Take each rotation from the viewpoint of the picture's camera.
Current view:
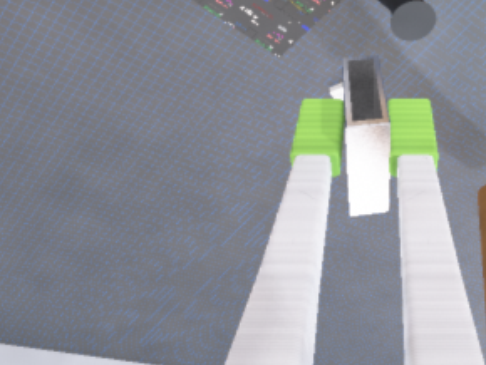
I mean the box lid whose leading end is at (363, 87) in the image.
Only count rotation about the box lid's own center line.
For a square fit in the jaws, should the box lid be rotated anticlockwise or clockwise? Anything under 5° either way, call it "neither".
clockwise

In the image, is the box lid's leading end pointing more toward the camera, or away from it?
toward

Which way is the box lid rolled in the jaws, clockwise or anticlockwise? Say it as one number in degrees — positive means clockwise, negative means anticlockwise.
-7
